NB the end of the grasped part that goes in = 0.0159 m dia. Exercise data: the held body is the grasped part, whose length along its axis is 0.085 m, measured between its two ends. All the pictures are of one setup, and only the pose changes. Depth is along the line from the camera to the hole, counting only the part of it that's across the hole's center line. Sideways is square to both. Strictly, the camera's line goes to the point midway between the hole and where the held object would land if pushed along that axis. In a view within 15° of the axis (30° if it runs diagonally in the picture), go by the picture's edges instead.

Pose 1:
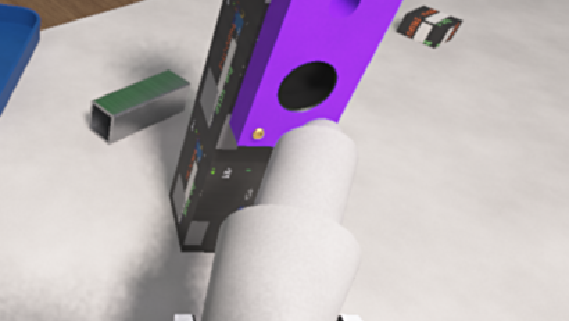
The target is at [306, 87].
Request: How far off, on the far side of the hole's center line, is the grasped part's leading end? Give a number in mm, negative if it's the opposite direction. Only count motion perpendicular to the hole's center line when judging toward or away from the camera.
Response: 1
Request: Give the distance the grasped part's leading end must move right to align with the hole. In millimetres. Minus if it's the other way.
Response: 3
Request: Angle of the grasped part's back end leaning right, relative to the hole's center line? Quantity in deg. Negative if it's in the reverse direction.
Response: -27.3

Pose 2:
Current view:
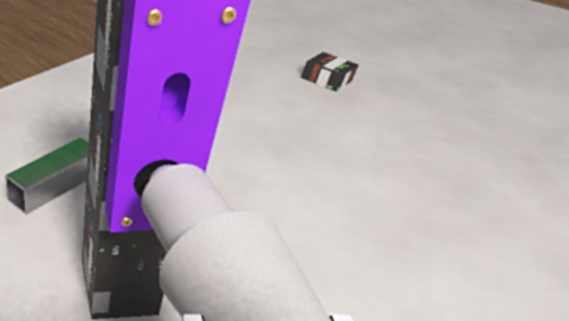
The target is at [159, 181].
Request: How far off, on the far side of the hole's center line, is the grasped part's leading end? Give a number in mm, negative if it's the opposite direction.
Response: -3
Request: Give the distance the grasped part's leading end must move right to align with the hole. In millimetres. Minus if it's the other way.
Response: -2
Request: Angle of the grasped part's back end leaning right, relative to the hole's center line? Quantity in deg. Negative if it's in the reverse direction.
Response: 7.8

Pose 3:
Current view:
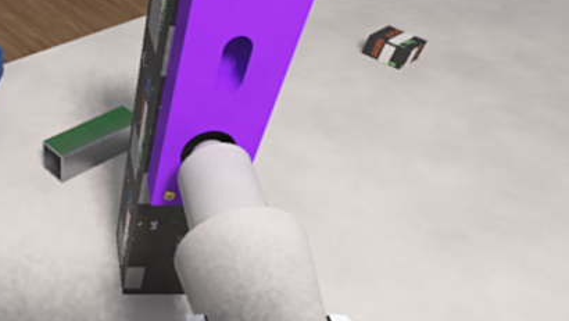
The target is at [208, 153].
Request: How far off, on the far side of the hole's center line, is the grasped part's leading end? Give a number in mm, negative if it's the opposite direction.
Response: 0
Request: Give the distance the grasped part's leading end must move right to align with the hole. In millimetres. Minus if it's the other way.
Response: 0
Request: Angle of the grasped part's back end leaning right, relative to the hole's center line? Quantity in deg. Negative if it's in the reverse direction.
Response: 0.0

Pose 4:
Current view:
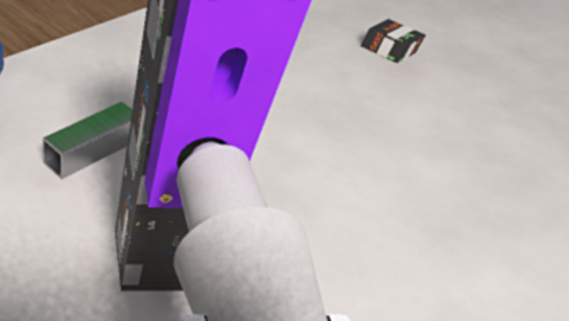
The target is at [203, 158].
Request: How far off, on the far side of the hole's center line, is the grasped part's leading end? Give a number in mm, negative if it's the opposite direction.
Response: -3
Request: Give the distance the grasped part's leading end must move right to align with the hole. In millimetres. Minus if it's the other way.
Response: -1
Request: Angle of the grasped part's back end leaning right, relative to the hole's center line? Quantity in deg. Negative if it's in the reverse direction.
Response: 1.0

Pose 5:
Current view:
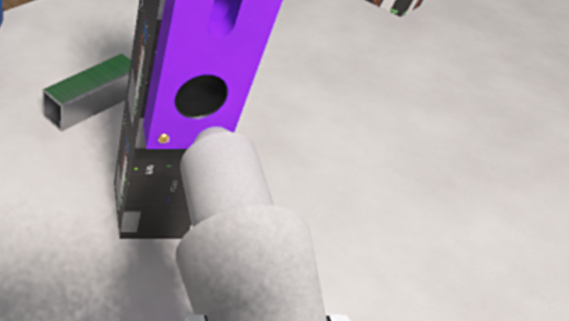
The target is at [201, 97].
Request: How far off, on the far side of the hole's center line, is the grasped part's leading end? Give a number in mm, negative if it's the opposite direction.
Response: 0
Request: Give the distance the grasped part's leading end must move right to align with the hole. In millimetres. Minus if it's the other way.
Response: 0
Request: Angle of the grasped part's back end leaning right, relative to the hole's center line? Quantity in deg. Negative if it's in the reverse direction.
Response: 0.0

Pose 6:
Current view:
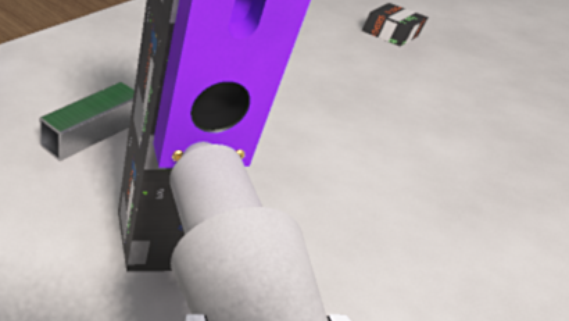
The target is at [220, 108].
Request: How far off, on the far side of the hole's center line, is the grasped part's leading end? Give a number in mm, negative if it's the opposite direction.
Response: 13
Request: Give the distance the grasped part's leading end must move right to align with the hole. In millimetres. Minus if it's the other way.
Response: 11
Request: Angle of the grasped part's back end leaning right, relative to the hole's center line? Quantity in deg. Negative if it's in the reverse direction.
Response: 1.4

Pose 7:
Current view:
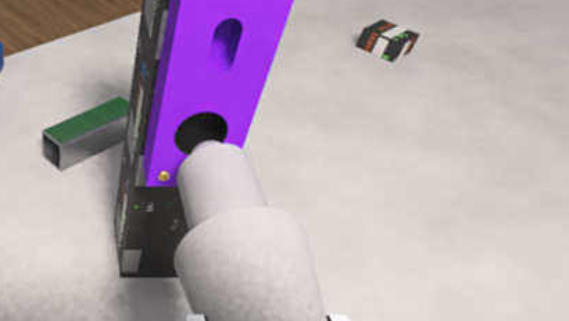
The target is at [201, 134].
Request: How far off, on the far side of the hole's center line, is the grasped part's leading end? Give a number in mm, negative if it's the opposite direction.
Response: 0
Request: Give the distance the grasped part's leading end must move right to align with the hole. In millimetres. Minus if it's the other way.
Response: 0
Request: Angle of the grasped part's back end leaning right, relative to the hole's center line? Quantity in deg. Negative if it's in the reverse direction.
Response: 0.2

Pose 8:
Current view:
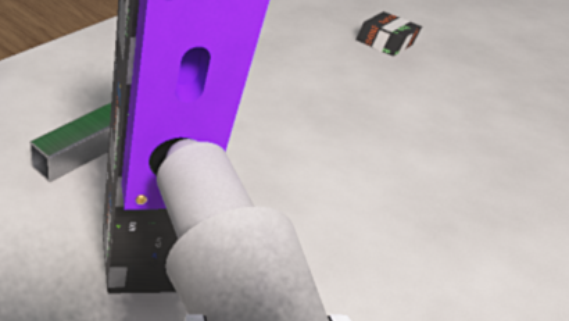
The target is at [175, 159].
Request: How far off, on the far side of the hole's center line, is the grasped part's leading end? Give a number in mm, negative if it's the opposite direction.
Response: -3
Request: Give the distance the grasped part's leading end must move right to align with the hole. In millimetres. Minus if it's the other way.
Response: -3
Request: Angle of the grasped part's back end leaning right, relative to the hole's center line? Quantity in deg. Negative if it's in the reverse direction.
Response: 7.0
